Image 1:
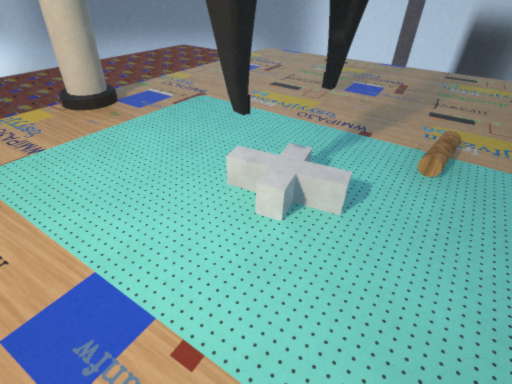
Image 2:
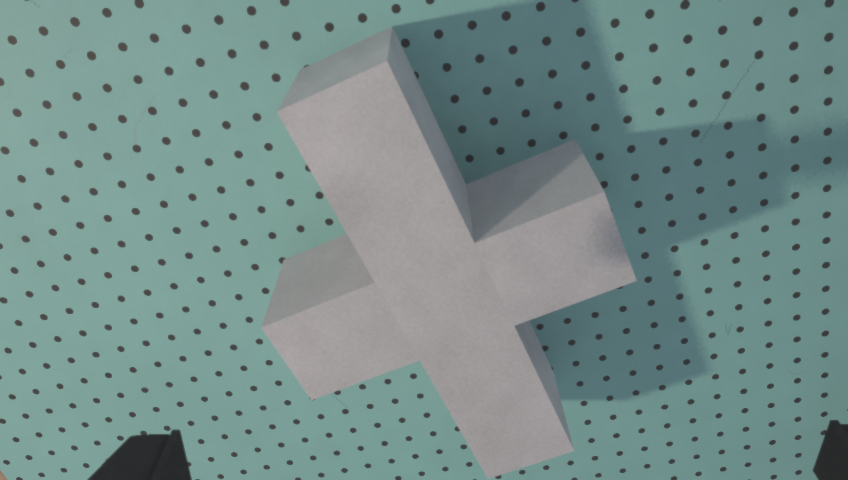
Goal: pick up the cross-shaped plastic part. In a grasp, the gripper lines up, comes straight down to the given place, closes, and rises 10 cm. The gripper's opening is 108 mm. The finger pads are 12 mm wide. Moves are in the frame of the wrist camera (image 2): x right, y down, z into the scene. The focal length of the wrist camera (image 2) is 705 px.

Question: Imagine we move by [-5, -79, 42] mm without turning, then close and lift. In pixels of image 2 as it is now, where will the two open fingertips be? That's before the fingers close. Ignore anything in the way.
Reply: [227, 56] and [696, 49]

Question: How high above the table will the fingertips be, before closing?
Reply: 20 mm

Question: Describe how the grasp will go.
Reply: It slips out as the fingers close.

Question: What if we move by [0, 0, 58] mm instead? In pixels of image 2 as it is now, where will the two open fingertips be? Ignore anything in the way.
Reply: [263, 384] and [691, 378]

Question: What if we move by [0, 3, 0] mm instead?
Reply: [187, 470] and [818, 461]

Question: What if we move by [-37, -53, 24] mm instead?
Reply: [46, 161] and [575, 154]

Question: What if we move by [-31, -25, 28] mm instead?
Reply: [84, 295] and [596, 287]

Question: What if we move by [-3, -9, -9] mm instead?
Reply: [144, 412] and [831, 402]

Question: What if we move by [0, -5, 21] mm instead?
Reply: [222, 395] and [760, 387]
